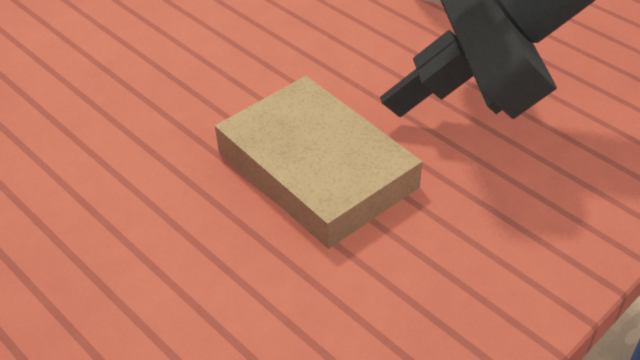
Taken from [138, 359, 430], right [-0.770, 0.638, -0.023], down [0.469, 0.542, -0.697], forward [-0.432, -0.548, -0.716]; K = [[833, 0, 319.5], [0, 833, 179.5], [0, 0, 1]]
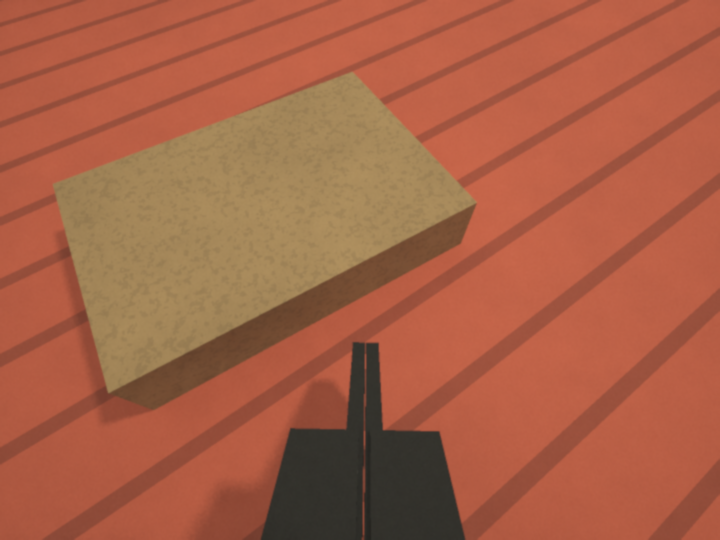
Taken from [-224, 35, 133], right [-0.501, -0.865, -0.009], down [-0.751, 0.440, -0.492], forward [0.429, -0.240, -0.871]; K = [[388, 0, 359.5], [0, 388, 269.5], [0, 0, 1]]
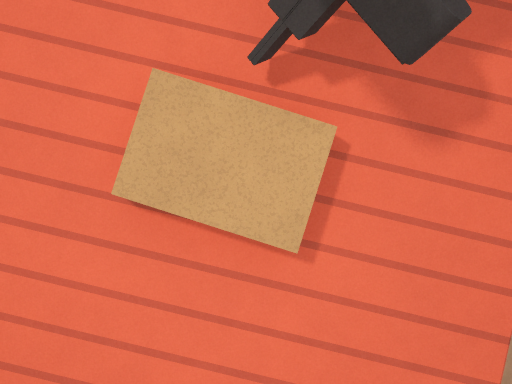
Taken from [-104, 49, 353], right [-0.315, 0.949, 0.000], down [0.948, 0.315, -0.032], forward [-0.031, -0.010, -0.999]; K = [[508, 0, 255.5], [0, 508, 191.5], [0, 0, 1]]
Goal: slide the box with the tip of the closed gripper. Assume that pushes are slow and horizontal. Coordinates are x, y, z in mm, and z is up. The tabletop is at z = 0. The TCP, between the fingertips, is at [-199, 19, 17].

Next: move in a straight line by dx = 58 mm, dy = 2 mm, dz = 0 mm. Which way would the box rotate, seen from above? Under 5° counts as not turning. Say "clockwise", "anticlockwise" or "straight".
straight

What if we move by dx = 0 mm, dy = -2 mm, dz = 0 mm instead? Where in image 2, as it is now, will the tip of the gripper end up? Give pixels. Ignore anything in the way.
[371, 370]

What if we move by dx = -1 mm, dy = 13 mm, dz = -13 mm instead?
[331, 409]

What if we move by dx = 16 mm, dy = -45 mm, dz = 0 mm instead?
[454, 266]

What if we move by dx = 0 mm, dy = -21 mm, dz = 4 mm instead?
[425, 335]

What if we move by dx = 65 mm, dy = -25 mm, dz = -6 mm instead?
[335, 205]
